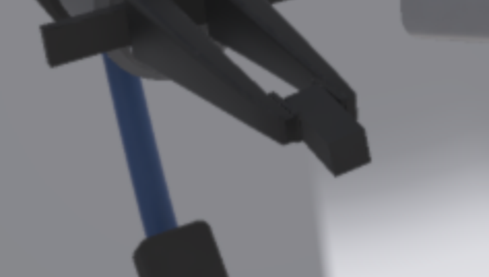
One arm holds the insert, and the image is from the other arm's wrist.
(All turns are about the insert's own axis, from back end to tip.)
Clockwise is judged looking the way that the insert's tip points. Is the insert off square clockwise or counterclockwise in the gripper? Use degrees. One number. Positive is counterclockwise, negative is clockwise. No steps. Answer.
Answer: -7
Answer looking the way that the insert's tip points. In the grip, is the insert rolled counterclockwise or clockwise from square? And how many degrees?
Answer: clockwise, 7°
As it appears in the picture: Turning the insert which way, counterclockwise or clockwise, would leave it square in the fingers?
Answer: clockwise
